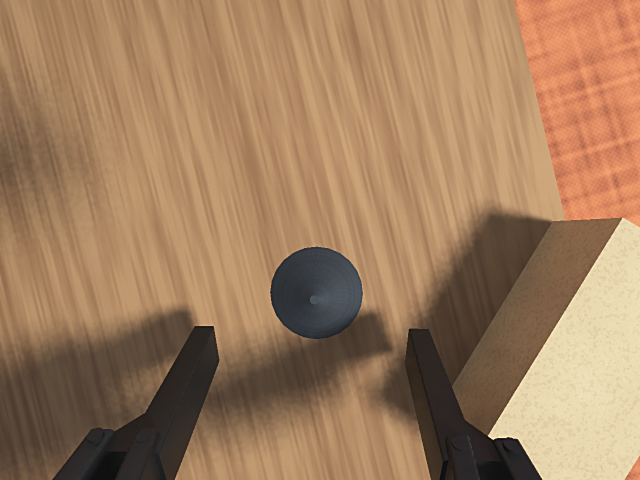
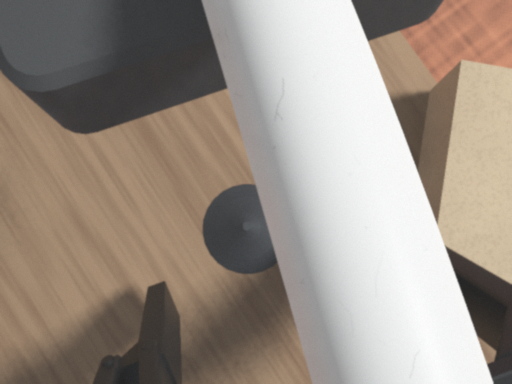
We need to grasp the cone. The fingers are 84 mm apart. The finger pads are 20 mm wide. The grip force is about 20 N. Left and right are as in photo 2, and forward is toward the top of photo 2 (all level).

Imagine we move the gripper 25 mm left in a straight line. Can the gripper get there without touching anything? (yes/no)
yes
